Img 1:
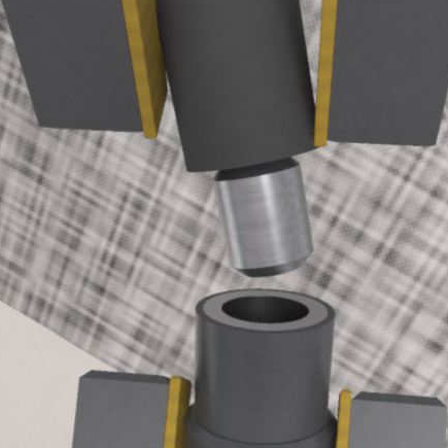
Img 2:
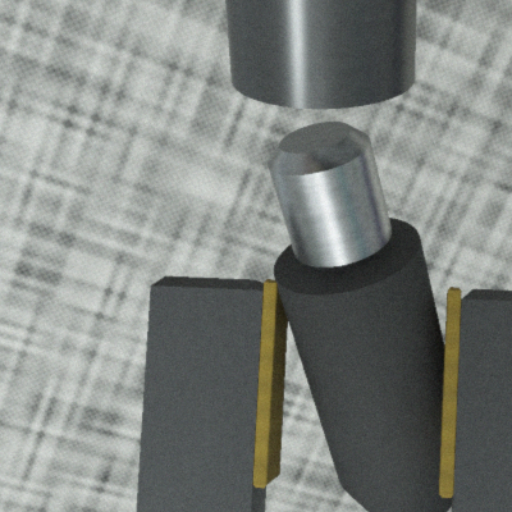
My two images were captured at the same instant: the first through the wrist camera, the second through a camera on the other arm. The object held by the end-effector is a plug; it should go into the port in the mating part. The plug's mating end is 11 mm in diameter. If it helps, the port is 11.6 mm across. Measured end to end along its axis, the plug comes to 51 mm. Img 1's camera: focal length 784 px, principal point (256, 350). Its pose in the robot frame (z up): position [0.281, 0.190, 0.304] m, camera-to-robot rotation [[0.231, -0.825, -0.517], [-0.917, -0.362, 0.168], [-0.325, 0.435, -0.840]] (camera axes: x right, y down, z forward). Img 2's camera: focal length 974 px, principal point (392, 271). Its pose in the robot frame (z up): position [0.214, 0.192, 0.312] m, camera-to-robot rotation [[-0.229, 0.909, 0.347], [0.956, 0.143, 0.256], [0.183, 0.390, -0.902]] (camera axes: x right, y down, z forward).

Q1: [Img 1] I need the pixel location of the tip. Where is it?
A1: (273, 268)
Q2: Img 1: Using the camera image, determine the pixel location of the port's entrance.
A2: (265, 309)
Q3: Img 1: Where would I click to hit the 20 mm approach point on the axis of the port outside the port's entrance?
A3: (272, 154)
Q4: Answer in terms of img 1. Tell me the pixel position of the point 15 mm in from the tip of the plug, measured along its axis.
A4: (252, 149)
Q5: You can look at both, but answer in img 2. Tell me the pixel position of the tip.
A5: (314, 136)
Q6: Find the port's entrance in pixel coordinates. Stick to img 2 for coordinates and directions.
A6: (323, 77)
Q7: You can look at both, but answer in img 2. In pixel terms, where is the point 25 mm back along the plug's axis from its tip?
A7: (368, 335)
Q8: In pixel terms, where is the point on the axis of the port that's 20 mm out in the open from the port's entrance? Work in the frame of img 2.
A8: (327, 251)
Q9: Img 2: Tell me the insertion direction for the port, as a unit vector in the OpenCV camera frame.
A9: [0.01, -0.87, -0.49]
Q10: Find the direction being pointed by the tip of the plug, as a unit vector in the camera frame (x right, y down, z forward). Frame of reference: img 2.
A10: [-0.21, -0.85, -0.49]
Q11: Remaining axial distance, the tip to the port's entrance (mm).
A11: 5.9 mm
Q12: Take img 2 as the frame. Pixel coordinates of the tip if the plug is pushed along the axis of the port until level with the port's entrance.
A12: (313, 81)
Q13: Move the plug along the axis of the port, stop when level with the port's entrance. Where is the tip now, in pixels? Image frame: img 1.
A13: (271, 312)
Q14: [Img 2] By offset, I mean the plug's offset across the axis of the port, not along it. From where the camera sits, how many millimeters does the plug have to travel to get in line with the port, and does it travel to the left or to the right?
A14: 1.0 mm, to the right
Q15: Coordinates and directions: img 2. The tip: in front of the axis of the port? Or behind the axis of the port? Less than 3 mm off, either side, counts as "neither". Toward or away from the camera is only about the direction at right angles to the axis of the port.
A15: neither
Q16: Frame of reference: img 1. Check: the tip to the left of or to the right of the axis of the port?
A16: Right
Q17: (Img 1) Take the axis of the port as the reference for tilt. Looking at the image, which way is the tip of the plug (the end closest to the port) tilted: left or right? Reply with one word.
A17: right
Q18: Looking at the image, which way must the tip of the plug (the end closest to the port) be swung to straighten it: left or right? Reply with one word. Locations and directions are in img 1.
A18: left
